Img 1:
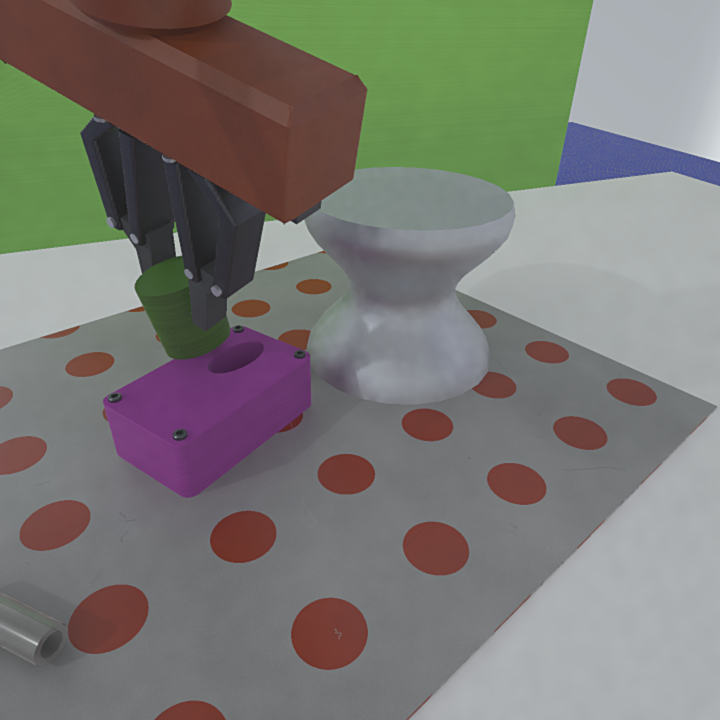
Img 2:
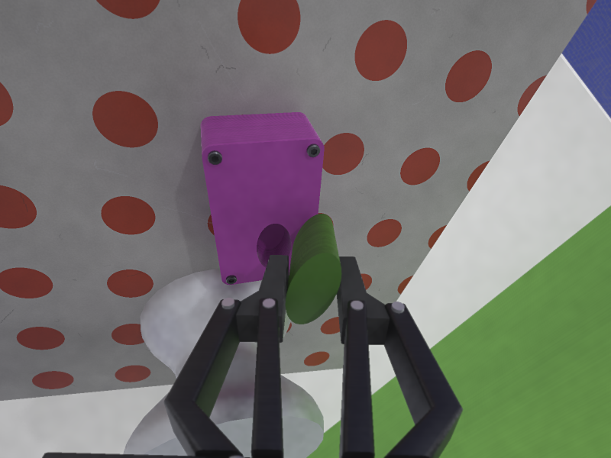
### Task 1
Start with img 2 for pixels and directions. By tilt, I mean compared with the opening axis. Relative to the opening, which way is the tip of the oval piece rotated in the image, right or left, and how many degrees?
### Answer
Right, 9 degrees

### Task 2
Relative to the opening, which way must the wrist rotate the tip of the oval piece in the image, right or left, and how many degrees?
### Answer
Left, 9 degrees

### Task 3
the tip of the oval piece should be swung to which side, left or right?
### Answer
left

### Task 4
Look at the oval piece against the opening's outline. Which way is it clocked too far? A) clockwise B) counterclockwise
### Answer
A

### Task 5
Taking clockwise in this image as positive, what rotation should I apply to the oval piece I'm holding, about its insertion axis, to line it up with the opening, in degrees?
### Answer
-24°

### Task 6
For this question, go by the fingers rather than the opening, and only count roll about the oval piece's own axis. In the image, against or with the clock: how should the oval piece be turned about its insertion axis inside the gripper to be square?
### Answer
against the clock

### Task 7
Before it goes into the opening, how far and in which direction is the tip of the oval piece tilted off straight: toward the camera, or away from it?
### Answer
25° away from the camera

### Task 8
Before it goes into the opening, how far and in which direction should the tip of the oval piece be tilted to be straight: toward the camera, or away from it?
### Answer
25° toward the camera

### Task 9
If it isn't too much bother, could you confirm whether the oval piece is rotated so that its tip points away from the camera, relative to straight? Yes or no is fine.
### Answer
Yes

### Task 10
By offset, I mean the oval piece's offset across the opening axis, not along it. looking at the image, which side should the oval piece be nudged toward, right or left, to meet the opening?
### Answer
left

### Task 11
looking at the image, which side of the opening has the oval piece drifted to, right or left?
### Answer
right
